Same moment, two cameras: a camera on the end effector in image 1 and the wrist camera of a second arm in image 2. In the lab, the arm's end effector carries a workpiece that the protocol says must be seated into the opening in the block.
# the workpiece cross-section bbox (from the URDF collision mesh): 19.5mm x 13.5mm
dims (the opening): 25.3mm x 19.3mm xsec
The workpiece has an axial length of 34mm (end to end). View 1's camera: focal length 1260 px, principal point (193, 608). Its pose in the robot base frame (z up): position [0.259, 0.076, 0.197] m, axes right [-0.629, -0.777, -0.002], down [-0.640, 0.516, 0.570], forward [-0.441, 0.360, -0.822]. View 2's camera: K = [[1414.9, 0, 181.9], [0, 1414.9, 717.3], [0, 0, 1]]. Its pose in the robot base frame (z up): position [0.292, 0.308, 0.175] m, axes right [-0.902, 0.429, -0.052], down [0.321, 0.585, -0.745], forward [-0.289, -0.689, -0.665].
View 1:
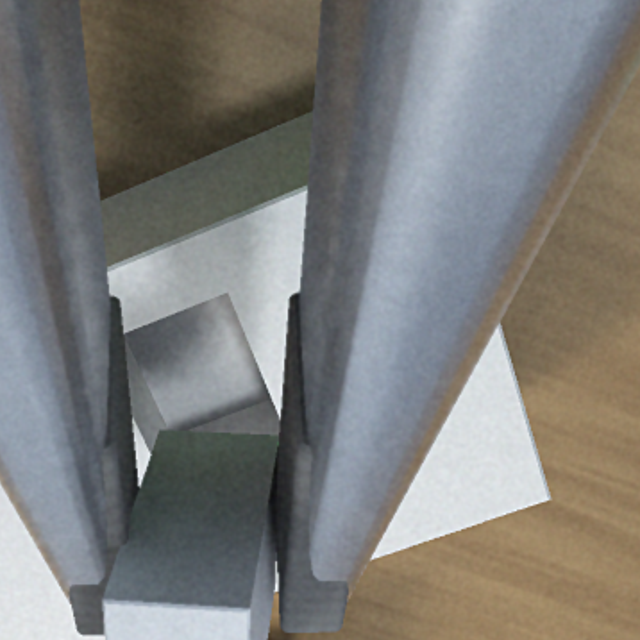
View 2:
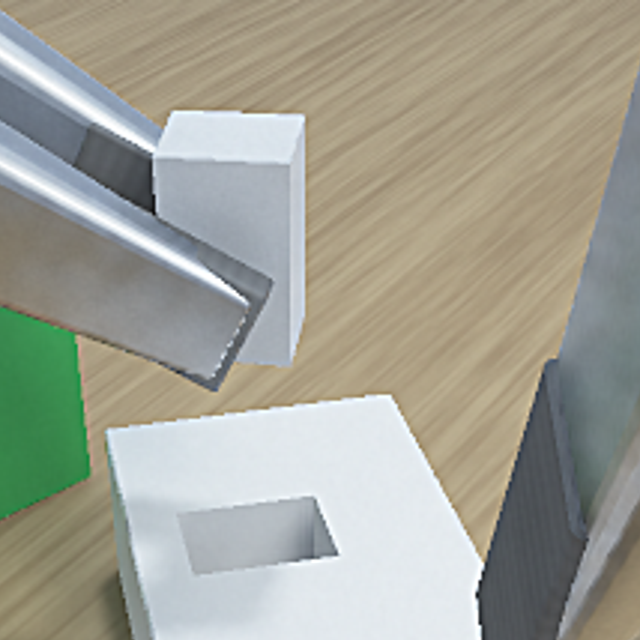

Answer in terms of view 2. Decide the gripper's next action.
Swing the workpiece's rear end 8° away from the camera, pivoting on its tip. Turn it 21° counterclockwise, as seen from its rear end. Shift the workpiece 0.002 m right and 0.003 m toward the camera. Then push it straight in.
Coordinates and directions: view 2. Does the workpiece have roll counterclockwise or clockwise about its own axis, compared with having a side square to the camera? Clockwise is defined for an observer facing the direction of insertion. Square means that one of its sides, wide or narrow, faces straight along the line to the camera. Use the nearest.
clockwise
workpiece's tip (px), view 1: (219, 506)
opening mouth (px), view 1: (197, 397)
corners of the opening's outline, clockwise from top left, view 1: (97, 344), (227, 292), (292, 448), (169, 492)
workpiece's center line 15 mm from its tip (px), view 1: (203, 578)
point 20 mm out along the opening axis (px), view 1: (197, 465)
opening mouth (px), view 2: (256, 534)
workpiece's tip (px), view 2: (237, 337)
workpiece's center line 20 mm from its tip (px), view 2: (232, 223)
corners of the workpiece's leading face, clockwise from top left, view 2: (186, 309), (304, 317), (290, 367), (168, 358)
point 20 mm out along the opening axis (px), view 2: (253, 433)
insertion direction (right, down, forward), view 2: [0.05, 0.75, 0.66]
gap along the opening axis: 0.036 m
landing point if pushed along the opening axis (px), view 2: (242, 524)
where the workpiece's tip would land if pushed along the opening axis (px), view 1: (216, 378)
